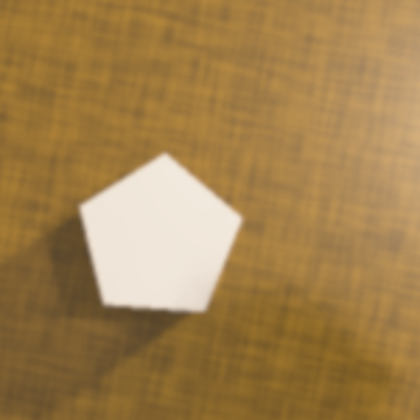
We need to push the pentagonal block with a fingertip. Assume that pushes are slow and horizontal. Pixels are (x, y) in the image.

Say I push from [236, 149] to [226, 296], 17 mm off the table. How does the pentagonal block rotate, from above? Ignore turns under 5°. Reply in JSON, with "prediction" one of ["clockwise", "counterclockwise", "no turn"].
{"prediction": "clockwise"}
